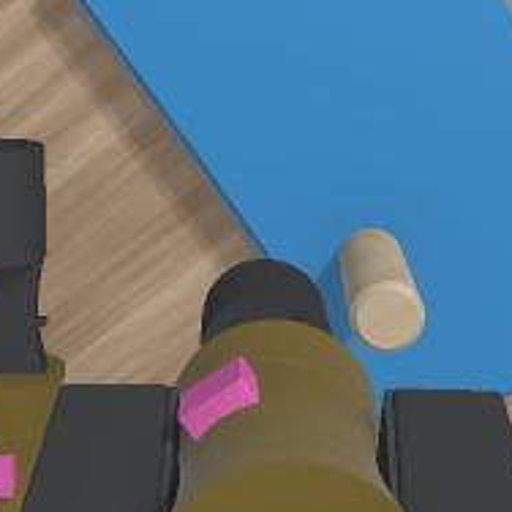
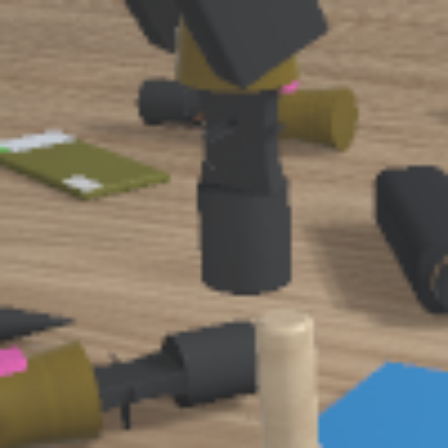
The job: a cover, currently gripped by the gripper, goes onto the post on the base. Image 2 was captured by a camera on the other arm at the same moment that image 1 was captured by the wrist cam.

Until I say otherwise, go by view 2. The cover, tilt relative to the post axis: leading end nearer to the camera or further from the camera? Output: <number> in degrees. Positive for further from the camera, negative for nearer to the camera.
2.3
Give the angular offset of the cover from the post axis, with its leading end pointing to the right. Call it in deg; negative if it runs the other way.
-1.0
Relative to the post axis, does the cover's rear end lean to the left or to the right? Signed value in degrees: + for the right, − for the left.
1.0
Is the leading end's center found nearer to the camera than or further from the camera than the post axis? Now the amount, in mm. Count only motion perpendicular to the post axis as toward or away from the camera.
13.2 mm further
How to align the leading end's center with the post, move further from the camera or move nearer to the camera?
nearer
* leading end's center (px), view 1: (263, 317)
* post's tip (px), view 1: (387, 319)
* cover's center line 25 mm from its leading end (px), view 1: (270, 392)
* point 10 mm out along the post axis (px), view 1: (395, 345)
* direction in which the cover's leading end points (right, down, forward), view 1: [-0.01, -0.45, 0.89]
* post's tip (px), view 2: (283, 318)
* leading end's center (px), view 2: (247, 278)
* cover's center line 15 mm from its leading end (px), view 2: (243, 186)
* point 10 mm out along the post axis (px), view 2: (280, 254)
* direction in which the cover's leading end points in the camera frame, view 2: [-0.03, 0.89, 0.45]
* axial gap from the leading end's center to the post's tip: 1.7 mm
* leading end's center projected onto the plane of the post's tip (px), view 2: (248, 289)
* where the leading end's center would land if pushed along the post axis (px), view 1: (264, 313)
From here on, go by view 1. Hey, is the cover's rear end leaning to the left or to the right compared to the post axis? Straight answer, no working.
right
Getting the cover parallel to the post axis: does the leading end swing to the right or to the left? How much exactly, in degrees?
2.5 degrees right
